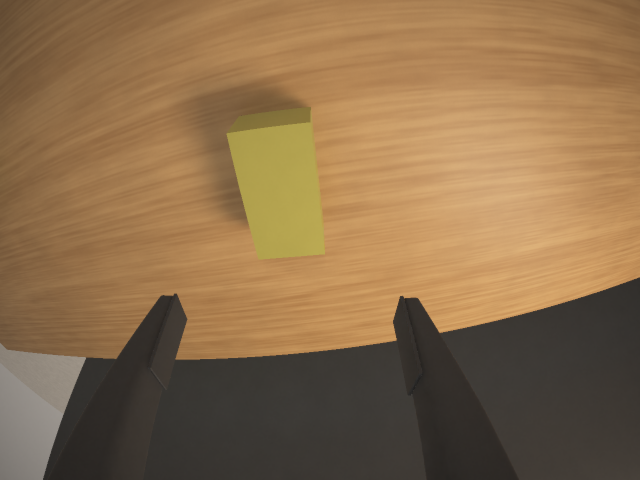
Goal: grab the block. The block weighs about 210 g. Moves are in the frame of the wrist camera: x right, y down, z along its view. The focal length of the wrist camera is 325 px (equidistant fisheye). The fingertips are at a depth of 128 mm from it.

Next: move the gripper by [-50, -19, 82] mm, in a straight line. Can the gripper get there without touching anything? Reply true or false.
true

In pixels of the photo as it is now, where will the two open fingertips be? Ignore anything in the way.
[164, 253] and [290, 254]

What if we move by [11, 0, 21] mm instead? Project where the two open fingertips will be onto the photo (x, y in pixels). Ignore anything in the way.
[221, 299] and [408, 299]

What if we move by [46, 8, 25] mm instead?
[295, 316] and [468, 310]

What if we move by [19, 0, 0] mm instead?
[224, 308] and [438, 307]
